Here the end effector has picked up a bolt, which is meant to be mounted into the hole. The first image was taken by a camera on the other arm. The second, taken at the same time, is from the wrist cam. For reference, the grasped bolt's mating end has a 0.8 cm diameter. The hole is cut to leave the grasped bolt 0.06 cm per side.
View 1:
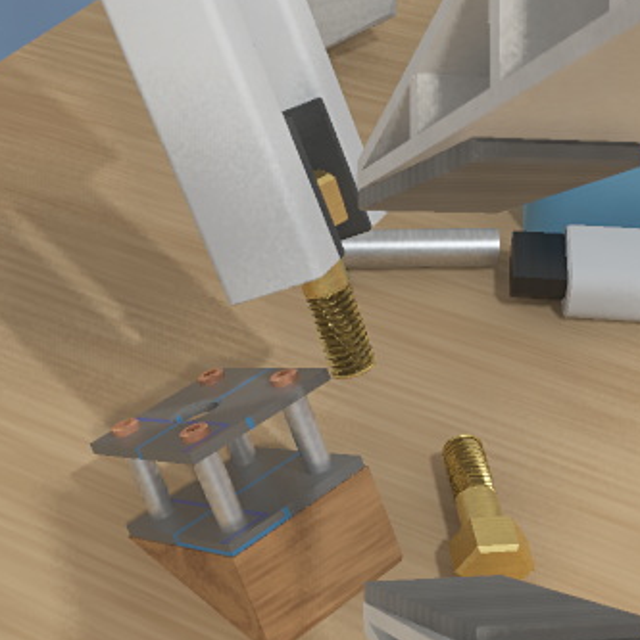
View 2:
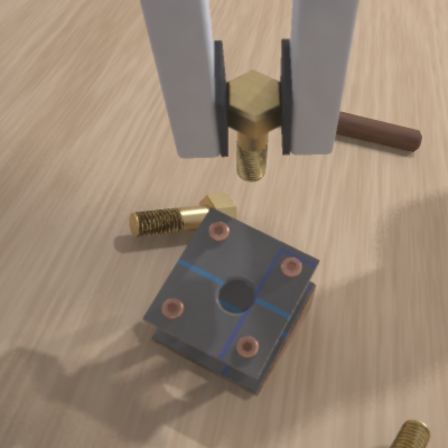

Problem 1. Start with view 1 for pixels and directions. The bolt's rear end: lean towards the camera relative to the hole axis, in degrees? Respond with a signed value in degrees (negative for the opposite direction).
3

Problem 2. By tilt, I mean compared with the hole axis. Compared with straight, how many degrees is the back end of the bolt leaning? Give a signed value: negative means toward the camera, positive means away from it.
-3°

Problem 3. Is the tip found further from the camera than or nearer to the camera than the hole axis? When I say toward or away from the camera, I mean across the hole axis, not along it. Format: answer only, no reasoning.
nearer

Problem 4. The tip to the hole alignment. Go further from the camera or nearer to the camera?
further

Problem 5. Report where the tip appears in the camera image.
(354, 369)

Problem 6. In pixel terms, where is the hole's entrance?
(194, 410)

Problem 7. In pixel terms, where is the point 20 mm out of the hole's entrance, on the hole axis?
(152, 310)

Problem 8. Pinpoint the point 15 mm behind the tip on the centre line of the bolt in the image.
(326, 286)

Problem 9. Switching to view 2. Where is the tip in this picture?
(251, 170)

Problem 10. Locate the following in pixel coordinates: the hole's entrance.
(236, 295)

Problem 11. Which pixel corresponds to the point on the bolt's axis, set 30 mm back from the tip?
(254, 100)

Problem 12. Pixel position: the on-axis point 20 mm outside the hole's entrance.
(234, 267)

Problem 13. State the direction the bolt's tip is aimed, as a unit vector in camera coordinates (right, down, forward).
[-0.05, 0.40, 0.91]

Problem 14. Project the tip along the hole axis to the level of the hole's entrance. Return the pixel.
(251, 173)

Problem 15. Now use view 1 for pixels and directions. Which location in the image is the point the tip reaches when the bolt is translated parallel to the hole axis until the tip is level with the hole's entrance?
(358, 380)
